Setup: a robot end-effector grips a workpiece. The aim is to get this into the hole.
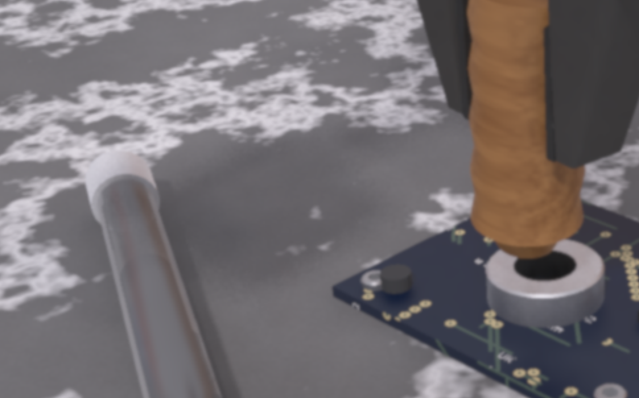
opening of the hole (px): (545, 265)
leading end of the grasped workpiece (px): (526, 241)
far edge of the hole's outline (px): (544, 249)
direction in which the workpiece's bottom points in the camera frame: [-0.04, 0.83, 0.55]
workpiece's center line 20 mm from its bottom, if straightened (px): (522, 130)
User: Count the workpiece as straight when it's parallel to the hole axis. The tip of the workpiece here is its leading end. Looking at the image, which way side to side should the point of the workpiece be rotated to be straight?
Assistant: Right
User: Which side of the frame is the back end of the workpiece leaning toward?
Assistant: Right
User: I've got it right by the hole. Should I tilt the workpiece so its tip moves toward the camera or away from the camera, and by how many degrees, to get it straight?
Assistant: Tip toward the camera, 5°
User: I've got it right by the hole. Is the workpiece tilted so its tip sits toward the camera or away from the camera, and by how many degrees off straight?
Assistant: Tip away from the camera, 5°
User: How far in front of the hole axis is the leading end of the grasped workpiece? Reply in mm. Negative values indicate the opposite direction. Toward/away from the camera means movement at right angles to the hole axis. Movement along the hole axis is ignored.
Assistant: +6.3
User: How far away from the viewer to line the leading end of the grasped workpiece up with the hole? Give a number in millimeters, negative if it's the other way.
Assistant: +6.3
